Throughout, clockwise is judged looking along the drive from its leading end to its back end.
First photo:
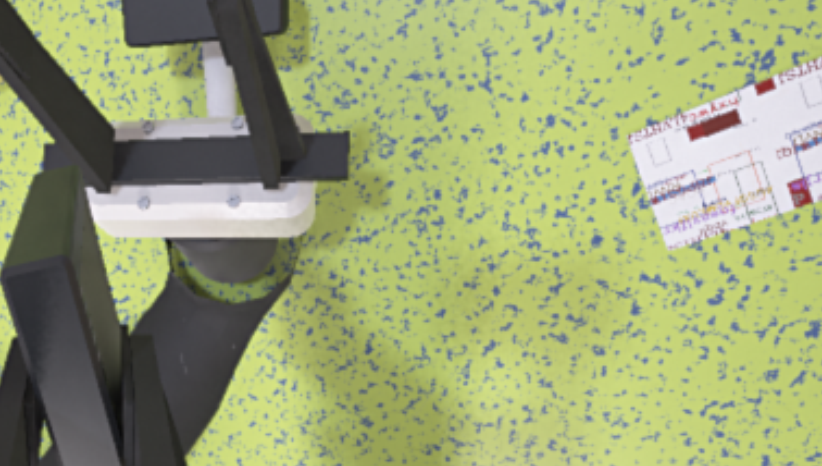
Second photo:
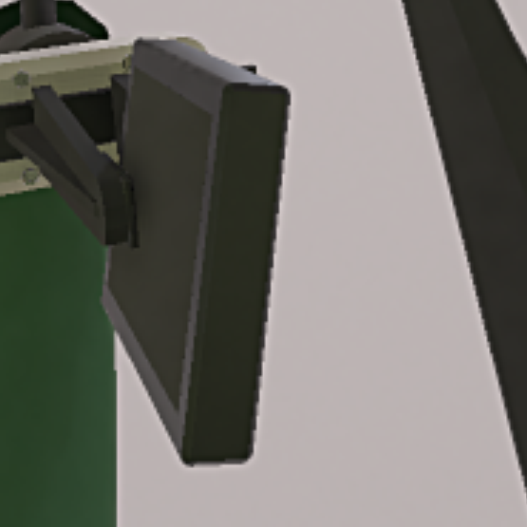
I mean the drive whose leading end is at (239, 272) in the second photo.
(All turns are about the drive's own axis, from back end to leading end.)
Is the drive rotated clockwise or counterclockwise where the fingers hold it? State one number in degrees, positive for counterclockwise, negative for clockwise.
-12.8
